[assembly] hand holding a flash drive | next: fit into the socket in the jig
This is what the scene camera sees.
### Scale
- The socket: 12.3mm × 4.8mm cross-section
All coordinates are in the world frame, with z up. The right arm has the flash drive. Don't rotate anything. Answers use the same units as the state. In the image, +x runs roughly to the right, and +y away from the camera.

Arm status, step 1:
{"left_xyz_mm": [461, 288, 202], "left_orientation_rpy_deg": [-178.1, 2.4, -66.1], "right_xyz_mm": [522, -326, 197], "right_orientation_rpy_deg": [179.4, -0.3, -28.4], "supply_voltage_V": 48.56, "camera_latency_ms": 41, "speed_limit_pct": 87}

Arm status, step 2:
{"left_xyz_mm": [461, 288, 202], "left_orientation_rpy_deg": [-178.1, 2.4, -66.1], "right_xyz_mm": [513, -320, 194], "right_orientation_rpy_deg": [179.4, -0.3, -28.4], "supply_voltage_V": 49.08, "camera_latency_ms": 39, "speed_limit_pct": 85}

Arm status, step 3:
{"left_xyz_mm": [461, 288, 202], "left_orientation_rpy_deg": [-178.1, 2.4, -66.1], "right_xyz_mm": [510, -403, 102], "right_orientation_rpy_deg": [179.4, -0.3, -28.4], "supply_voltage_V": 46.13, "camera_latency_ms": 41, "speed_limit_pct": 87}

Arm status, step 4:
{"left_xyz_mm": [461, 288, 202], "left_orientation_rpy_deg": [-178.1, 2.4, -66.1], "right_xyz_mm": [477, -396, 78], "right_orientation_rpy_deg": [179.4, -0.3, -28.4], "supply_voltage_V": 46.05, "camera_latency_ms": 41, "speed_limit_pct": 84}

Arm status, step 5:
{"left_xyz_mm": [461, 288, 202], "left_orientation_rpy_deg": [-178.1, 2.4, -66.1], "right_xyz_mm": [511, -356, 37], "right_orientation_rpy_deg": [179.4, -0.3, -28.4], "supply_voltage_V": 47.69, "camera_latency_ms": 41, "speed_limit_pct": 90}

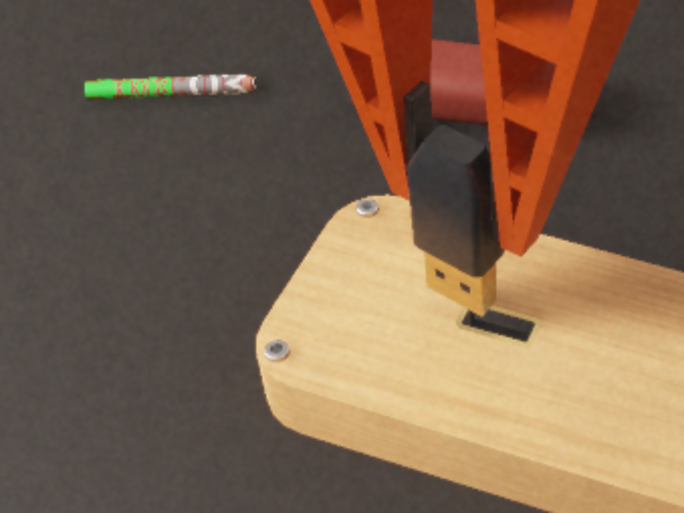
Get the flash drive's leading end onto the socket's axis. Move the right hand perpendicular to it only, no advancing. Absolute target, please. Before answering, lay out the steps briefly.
Now at [511, -356, 37]
Move by [7, -2, 0]
x: 511 + 7 = 518
y: -356 - 2 = -358
z: 37 + 0 = 37
=> [518, -358, 37]

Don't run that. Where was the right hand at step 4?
[477, -396, 78]
